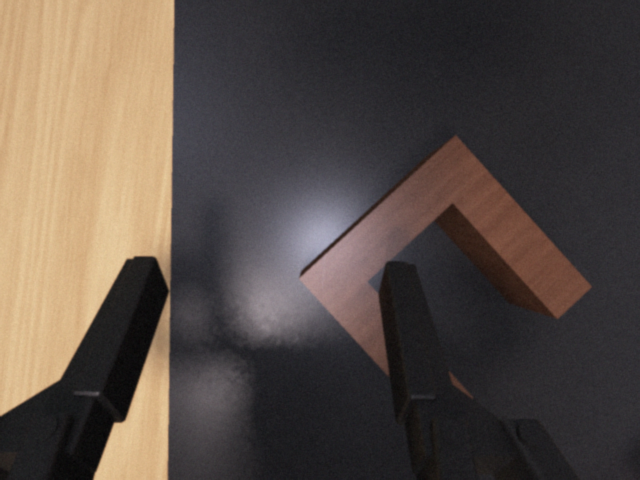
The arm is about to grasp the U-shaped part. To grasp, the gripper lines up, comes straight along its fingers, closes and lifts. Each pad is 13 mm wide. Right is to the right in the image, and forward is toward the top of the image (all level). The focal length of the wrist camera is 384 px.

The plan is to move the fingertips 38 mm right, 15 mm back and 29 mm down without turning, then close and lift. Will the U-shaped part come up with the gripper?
Yes
